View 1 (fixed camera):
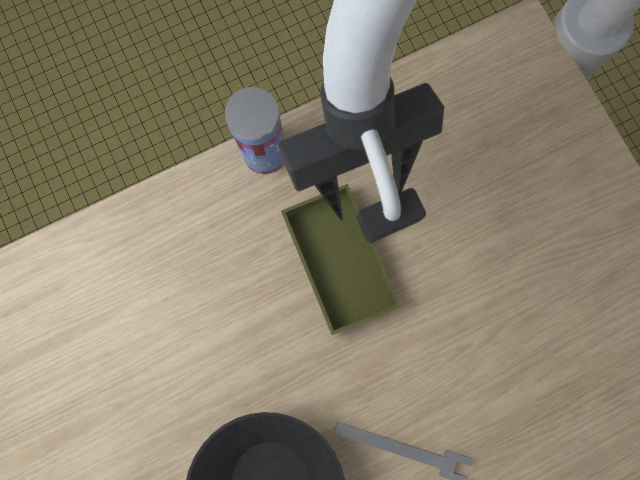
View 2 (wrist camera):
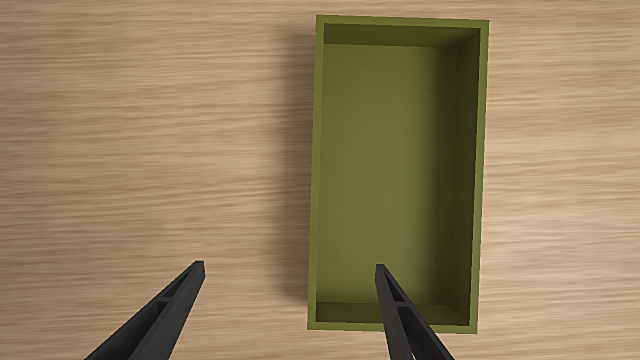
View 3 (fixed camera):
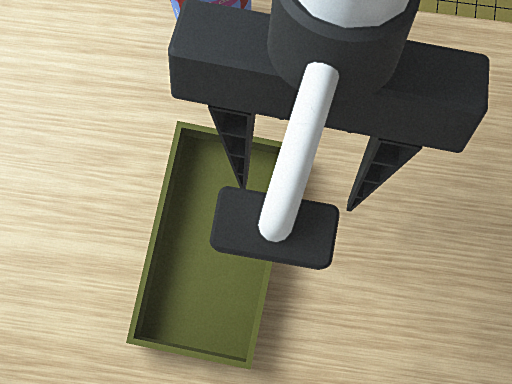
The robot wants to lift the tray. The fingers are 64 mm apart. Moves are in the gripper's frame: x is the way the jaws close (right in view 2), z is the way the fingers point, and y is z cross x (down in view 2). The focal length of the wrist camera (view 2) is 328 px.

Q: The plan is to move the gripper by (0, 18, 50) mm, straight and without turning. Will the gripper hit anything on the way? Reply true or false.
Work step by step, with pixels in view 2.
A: Path of the gripper's tip: (290, 270) to (298, 241)
Height above the table: 66 mm to 13 mm
Nothing is in the way.
Answer: false

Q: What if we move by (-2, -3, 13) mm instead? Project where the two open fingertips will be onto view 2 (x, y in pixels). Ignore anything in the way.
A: (210, 244) and (366, 247)

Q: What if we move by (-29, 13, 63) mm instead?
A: (192, 218) and (304, 220)

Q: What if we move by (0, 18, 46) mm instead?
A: (237, 242) and (359, 245)

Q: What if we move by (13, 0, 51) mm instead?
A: (261, 209) and (384, 211)

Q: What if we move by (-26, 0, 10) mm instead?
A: (147, 251) and (306, 254)

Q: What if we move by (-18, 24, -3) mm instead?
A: (161, 323) and (324, 327)

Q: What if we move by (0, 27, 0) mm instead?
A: (211, 324) and (369, 327)
